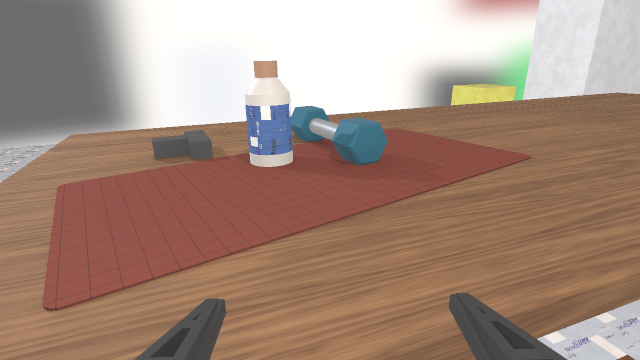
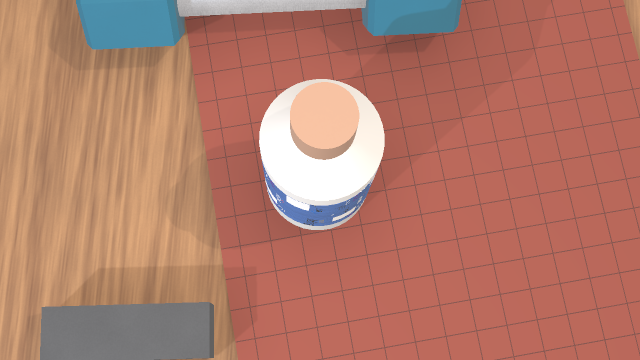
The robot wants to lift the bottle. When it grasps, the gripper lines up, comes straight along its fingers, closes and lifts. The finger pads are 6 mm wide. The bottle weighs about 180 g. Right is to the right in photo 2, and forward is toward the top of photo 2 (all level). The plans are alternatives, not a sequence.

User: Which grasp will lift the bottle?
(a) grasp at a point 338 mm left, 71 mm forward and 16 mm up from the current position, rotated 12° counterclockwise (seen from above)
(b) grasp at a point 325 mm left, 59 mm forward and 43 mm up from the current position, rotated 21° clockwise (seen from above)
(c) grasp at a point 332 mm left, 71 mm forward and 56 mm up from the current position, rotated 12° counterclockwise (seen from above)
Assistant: (a)

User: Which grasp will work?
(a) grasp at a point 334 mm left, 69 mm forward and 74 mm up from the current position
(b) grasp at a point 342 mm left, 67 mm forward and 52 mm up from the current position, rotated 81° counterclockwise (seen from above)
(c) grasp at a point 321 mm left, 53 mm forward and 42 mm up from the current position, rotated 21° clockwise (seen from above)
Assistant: (b)

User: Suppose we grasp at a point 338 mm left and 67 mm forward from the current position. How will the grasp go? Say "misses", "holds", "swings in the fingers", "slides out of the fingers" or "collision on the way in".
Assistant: holds

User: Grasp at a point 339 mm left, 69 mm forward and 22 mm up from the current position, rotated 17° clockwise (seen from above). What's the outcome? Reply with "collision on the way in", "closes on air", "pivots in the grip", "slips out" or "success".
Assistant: success

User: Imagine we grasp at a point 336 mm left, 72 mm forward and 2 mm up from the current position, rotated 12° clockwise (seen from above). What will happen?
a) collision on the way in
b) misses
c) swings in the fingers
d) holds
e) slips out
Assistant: d
